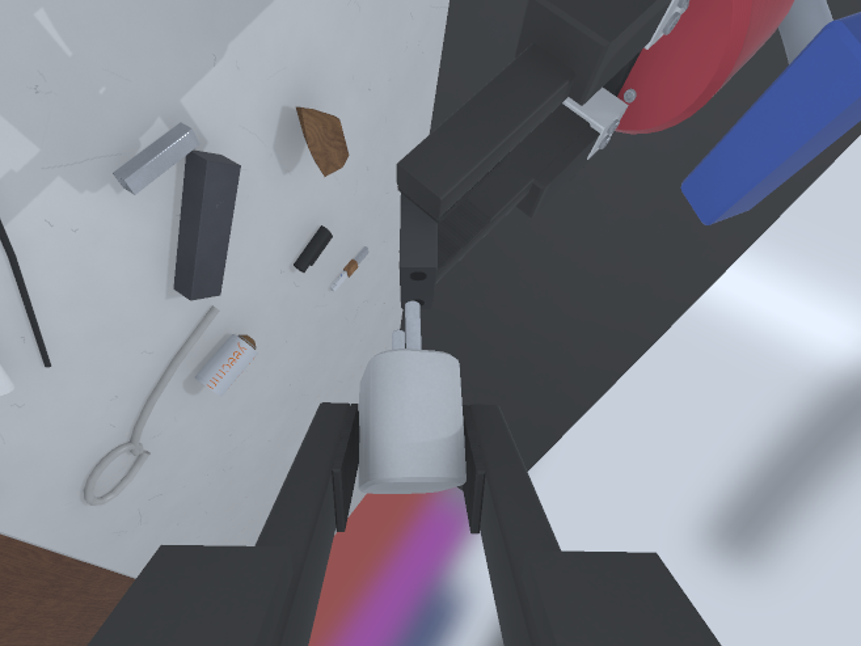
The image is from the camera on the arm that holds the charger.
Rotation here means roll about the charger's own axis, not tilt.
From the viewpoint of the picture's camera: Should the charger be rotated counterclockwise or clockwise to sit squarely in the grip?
Counterclockwise
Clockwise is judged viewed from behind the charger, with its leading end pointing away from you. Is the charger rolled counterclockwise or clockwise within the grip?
Clockwise
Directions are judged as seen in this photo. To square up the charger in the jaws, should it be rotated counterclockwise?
Yes
